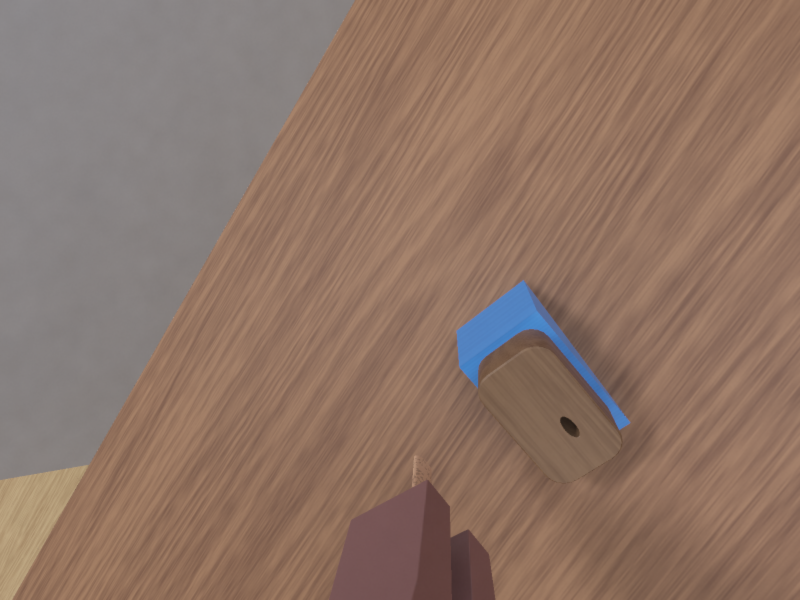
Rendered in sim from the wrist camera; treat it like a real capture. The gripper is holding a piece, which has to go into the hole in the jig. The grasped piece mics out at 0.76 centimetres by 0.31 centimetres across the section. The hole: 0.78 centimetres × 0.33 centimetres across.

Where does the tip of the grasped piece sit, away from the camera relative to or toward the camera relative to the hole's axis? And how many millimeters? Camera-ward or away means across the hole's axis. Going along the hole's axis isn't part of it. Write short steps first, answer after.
Tip at (422, 464), hole at (570, 427)
Gap along the axis ≈ 9.9 mm
Pushed straight in, it lands at (425, 445)
Its miss has a component of 15.2 px away from the camera
Scale that way ≈ 3.05 px/mm
Offset = 15.2 / 3.05 = 5.0 mm
Answer: away, 5.0 mm
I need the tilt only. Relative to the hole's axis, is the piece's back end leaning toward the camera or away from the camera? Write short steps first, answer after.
If it were straight, the piece would be seen about 34° from end-on
It's seen about 38° from end-on
Its back end leans 38 - 34 = 4° away from the camera, so its tip points toward the camera
Answer: away
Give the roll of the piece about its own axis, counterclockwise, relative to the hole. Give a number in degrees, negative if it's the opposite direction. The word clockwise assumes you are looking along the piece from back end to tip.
-6
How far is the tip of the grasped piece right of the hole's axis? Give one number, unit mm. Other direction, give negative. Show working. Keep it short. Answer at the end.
Tip at (422, 464), hole at (570, 427)
Gap along the axis ≈ 9.9 mm
Pushed straight in, it lands at (425, 445)
Its miss has a component of 145.0 px left
Scale that way ≈ 3.47 px/mm
Offset = 145.0 / 3.47 = 41.8 mm
Answer: -41.8
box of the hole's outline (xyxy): [560, 417, 579, 437]
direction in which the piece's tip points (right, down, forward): [0.07, -0.36, 0.93]
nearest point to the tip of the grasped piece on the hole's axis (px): (575, 445)
